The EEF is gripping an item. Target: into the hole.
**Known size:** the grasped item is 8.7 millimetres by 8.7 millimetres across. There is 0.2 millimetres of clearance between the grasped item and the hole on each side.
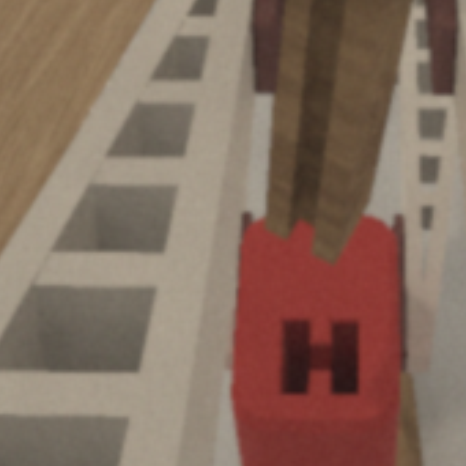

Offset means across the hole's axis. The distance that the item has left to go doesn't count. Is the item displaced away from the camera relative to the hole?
Yes
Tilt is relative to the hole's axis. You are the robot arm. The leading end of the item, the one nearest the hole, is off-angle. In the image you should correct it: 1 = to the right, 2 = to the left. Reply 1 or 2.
1
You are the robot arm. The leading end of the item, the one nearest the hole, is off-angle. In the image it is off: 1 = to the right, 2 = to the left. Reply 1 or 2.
2
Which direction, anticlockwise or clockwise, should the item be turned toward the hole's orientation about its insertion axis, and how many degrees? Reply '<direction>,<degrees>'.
anticlockwise,27
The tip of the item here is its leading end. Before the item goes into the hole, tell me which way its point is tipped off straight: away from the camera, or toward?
Away
